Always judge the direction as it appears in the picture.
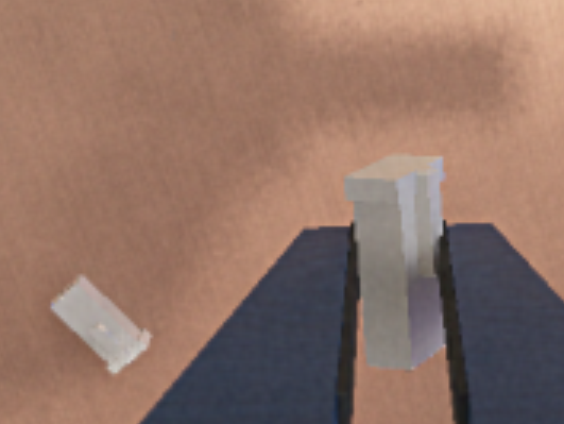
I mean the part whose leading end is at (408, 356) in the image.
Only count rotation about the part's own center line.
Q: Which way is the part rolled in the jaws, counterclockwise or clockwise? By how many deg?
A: 28° clockwise
